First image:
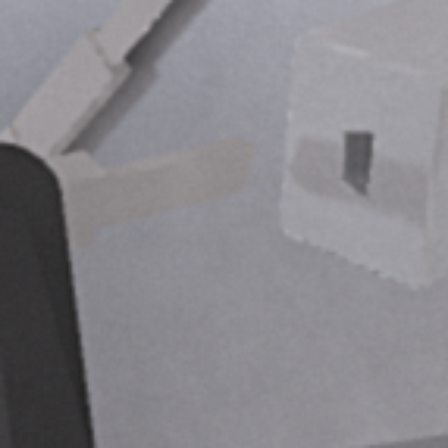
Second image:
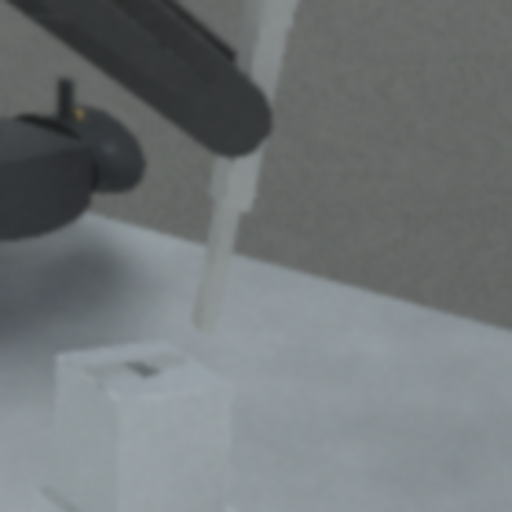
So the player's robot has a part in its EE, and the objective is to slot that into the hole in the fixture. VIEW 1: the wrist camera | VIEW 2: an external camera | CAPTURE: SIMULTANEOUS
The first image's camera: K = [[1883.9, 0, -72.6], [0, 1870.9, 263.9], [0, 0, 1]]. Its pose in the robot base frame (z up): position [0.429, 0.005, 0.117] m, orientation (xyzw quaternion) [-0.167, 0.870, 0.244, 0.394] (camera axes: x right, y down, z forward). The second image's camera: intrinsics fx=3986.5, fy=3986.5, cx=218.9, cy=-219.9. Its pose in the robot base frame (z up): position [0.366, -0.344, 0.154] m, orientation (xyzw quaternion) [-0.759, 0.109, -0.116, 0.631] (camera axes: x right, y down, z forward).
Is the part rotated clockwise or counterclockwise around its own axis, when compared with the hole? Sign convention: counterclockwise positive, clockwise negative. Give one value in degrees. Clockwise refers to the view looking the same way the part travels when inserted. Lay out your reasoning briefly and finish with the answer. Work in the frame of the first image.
Across its tip, its midline runs from [236, 183] to [250, 137]
Matched to the hole, that would run from [240, 187] to [245, 134]
So it's rolled about 15° clockwise
Answer: -15

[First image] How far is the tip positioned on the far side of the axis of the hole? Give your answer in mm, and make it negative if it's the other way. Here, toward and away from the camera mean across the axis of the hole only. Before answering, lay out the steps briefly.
The first image: tip at [243, 160], hole at [356, 161]
The second image: tip at [203, 328], hole at [143, 368]
Let g be the gap along the axis, d the offset away from the first image's camera, and s the offset downward in the first image
s ≈ -3.4 mm
In the first image it looks 8.2 mm out along the axis: 0.67 g + 0.74 d + 0.01 s = 8.2
In the second image it looks 4.8 mm out along the axis: 0.95 g + 0.28 d + 0.15 s = 4.8
Solving: g = 3.2 mm, d = 8.3 mm
Answer: 8.3

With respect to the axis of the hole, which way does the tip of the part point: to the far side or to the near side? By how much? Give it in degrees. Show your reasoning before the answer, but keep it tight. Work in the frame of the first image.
Tip at [243, 160]
10 mm back along its center line: [142, 185]
If it were straight, that would be at [156, 194]
The difference has a component of 11.7 px to the far side
At about 8.59 px/mm, that's 11.7 / 8.59 = 1.4 mm
Its tail end leans asin(1.4 / 10) = 8° that way, so its tip points to the near side
Answer: Near side, 8°

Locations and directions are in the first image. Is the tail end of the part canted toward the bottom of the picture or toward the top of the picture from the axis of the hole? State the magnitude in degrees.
Up, 6°

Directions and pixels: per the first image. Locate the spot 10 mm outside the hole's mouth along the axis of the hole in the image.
[271, 196]

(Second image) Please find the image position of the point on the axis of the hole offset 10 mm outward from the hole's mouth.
[146, 285]

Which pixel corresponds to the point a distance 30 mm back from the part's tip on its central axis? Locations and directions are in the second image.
[254, 80]

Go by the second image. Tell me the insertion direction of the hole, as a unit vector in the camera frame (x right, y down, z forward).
[-0.04, 0.98, 0.18]

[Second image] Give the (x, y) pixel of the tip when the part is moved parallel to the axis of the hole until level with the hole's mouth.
[202, 355]

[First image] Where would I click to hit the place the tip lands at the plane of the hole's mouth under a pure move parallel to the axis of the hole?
[269, 150]

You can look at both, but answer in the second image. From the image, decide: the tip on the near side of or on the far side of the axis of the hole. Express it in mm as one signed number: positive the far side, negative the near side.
5.7
